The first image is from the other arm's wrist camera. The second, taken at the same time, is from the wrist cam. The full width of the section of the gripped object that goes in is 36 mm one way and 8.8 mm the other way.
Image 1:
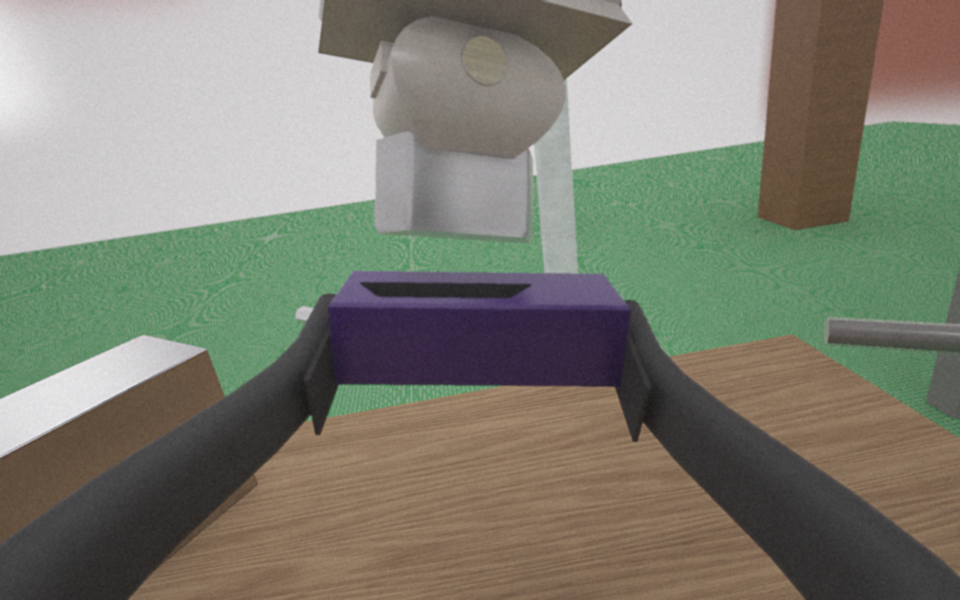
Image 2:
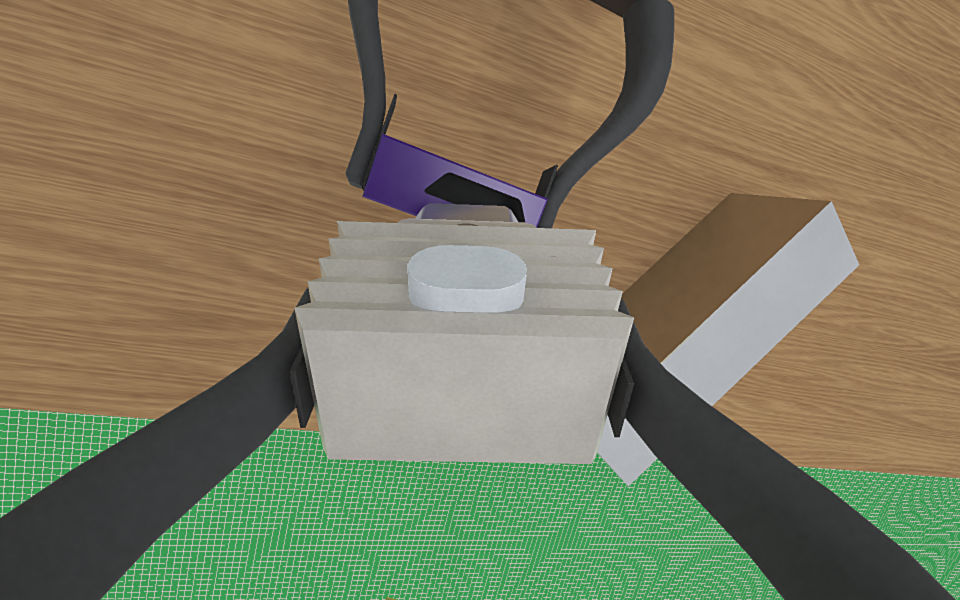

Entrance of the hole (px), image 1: [445, 290]
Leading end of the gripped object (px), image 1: [463, 236]
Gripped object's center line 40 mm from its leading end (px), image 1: [465, 48]
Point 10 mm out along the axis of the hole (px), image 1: [444, 242]
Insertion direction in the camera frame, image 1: [-0.02, 0.93, 0.37]
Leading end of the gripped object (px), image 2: [466, 217]
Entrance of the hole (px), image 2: [480, 198]
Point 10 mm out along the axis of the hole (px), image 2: [485, 200]
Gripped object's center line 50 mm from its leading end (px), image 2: [465, 311]
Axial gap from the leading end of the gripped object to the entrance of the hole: 9.5 mm
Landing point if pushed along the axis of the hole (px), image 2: [463, 214]
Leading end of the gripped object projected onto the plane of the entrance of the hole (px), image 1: [463, 279]
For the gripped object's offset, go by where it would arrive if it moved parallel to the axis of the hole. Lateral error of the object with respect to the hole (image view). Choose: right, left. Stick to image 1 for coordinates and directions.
Right
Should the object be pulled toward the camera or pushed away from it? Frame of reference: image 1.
pulled
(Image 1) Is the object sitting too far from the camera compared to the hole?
Yes
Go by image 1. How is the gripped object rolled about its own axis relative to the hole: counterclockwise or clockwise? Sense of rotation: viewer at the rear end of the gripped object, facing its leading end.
Counterclockwise
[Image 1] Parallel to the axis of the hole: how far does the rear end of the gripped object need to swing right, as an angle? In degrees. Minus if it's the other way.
-1
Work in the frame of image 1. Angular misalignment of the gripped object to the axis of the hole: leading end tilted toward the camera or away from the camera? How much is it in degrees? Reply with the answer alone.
Toward, 23°
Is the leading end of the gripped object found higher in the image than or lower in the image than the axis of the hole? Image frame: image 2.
Lower
